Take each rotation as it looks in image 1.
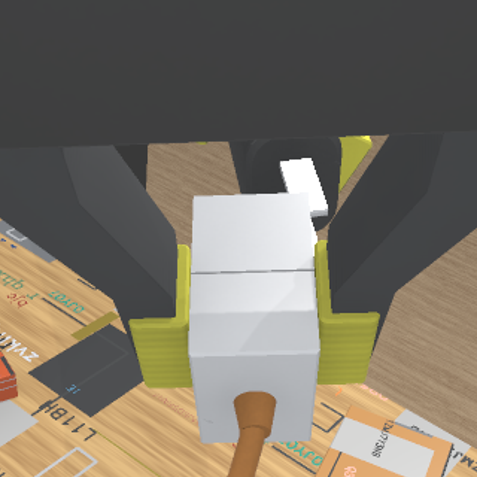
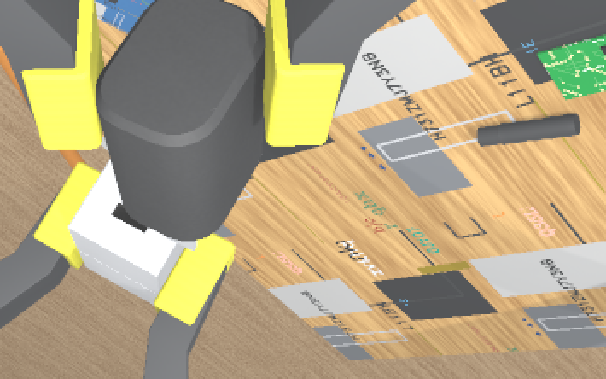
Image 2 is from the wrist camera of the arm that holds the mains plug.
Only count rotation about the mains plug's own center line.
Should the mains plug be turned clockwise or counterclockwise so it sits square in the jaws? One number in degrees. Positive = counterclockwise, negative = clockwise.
-30

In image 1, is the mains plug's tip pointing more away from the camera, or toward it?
Toward
